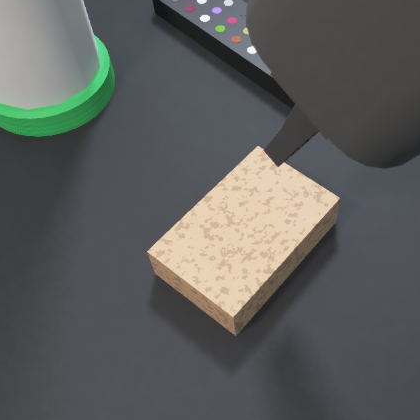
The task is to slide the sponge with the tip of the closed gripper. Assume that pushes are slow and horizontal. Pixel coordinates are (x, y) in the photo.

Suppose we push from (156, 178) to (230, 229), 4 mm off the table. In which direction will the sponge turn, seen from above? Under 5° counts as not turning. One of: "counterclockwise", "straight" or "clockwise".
straight
